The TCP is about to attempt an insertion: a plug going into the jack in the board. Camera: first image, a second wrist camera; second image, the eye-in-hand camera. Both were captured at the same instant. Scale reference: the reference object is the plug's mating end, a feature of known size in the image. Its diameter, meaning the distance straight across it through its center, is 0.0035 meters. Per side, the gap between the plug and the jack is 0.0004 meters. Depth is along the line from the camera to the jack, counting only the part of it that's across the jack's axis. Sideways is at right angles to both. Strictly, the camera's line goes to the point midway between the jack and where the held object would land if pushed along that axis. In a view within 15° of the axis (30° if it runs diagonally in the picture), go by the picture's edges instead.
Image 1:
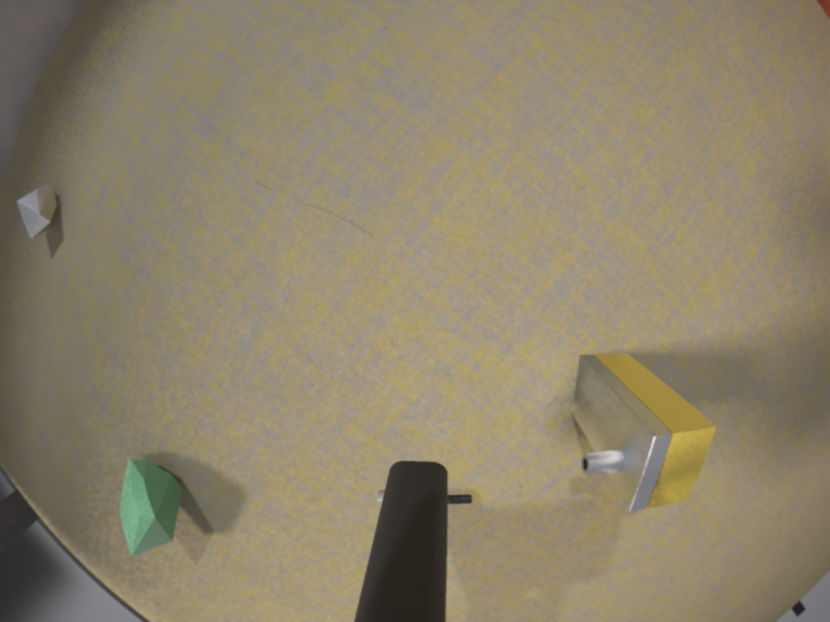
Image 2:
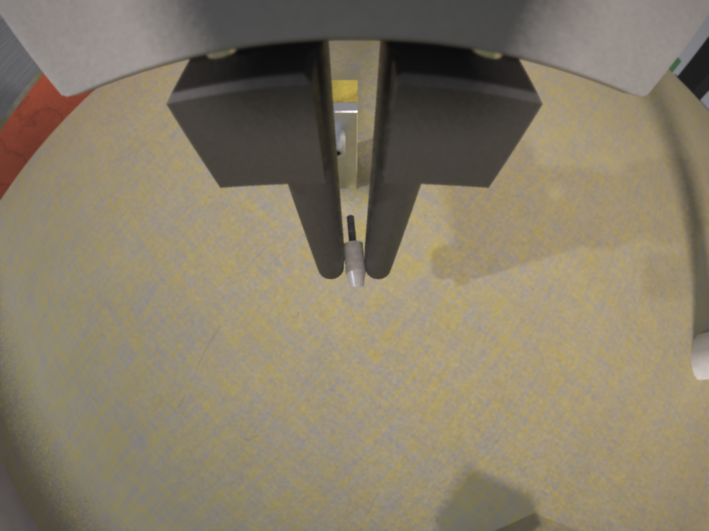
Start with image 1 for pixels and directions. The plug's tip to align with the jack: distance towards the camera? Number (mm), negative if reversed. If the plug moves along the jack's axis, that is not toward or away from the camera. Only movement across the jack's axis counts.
-1.1
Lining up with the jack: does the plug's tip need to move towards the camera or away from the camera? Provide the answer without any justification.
away
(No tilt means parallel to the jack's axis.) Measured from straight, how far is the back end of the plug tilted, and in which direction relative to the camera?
6°, away from the camera
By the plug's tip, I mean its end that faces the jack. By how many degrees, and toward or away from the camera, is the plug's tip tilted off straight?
6 degrees, toward the camera.
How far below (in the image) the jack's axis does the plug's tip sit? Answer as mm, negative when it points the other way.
10.9
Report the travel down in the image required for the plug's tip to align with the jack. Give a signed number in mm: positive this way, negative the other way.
-10.9
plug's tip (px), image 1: (472, 498)
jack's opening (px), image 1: (585, 464)
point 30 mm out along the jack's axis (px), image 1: (509, 469)
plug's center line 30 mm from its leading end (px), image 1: (390, 498)
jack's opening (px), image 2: (337, 153)
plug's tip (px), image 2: (350, 215)
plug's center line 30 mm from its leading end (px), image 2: (356, 278)
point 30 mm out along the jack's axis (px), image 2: (335, 199)
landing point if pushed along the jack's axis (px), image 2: (350, 144)
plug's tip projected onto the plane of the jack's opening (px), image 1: (587, 491)
